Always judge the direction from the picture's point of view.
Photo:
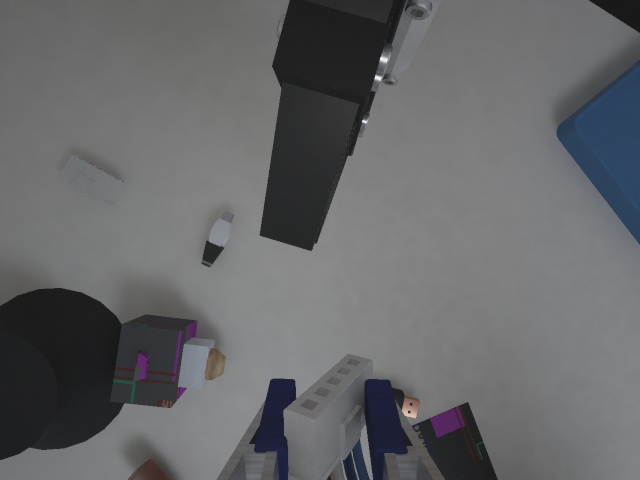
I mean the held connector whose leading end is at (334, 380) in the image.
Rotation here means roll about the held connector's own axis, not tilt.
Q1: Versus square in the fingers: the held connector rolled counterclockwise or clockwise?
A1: clockwise
